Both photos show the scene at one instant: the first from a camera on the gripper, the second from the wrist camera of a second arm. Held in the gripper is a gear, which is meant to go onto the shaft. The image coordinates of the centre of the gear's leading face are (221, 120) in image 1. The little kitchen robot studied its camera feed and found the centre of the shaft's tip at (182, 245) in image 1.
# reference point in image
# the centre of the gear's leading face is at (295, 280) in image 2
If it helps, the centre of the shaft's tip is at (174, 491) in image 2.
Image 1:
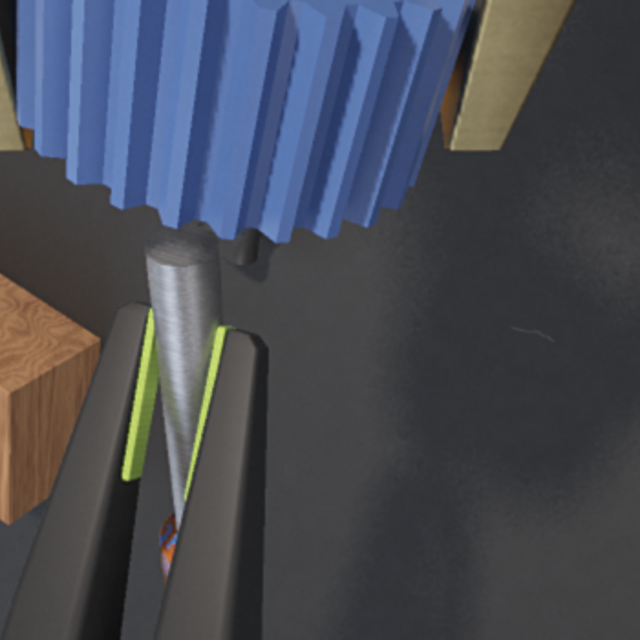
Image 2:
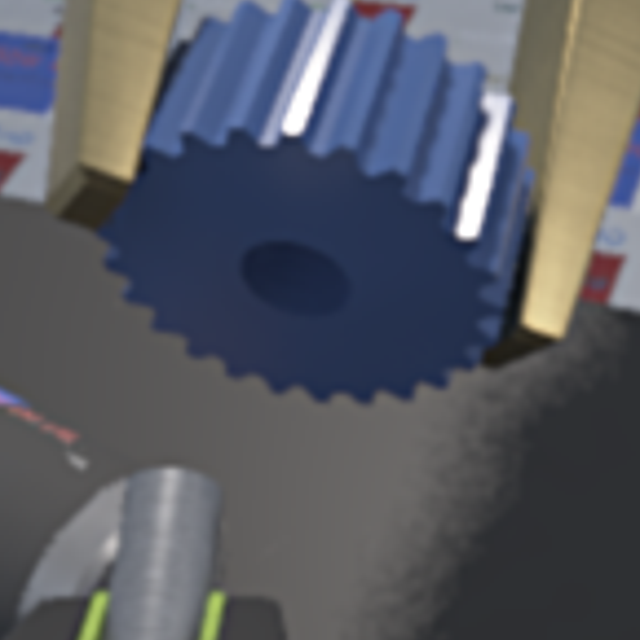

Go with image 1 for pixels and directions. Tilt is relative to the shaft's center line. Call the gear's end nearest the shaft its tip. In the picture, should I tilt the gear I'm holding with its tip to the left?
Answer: No
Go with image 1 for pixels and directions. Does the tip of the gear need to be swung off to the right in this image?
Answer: Yes.
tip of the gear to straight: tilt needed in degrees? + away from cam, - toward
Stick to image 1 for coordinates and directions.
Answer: -1.8°
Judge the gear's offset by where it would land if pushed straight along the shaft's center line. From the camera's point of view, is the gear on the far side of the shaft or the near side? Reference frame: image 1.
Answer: The near side
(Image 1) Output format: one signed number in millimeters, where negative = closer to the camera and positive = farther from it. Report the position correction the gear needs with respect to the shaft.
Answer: 14
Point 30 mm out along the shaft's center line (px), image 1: (165, 31)
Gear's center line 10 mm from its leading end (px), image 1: (235, 35)
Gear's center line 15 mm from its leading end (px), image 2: (326, 192)
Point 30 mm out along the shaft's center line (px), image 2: (202, 284)
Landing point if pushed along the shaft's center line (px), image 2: (279, 460)
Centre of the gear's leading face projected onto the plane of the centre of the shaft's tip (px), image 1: (228, 296)
